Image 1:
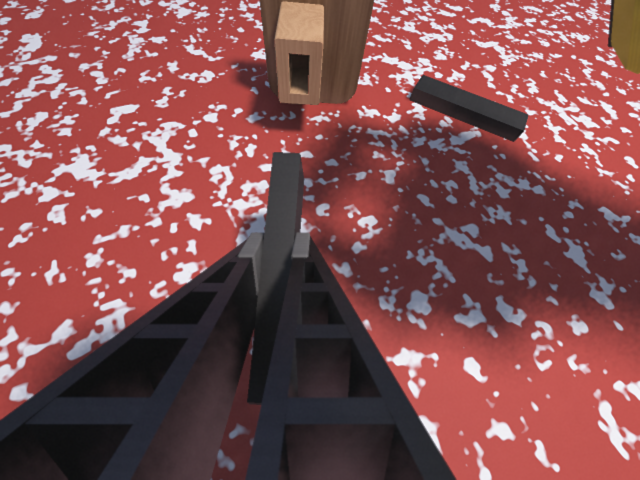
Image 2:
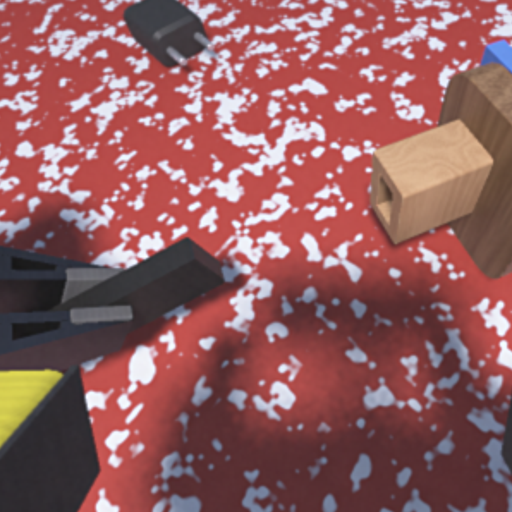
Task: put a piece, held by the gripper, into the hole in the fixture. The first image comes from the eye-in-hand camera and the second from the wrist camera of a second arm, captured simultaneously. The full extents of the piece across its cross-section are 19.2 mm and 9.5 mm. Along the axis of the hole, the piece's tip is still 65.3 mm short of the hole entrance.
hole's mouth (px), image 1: (299, 75)
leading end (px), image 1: (290, 165)
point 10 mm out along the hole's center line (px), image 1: (298, 87)
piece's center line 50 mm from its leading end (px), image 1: (278, 301)
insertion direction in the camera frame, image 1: [0.02, -0.89, 0.46]
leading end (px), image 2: (208, 259)
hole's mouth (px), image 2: (384, 199)
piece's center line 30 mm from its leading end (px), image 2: (129, 301)
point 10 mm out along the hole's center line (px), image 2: (359, 209)
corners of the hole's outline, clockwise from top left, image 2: (379, 173), (392, 193), (388, 224), (377, 205)
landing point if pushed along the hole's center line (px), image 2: (385, 191)
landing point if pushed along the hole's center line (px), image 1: (299, 64)
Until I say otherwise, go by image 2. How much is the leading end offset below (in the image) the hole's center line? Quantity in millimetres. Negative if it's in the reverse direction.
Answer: -2.8
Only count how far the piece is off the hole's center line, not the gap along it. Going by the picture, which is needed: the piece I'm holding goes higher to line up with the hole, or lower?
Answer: lower
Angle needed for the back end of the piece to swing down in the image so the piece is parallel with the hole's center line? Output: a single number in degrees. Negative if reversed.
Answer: -6.5
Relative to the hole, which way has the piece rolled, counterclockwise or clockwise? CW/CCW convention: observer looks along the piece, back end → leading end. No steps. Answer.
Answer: counterclockwise
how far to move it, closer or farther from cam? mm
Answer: farther, 4.5 mm
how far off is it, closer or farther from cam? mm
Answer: closer, 4.5 mm
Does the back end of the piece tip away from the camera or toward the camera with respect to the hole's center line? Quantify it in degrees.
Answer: away, 12.8°
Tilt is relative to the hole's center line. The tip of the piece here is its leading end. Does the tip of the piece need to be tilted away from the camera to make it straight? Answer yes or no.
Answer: yes
